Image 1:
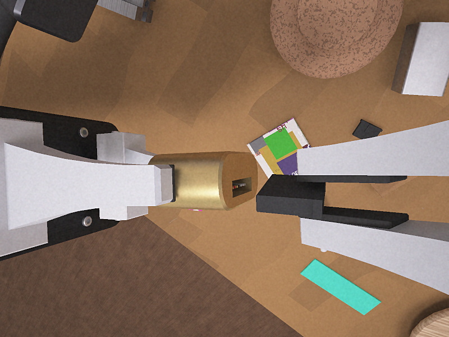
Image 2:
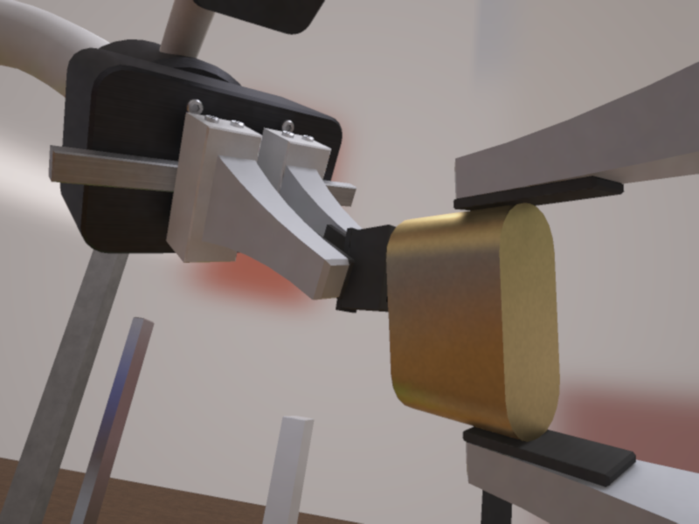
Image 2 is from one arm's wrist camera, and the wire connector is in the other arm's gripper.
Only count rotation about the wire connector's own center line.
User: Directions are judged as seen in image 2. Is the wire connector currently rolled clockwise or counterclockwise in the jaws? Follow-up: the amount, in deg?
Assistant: Clockwise, 13°
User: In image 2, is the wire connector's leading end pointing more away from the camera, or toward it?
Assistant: Toward
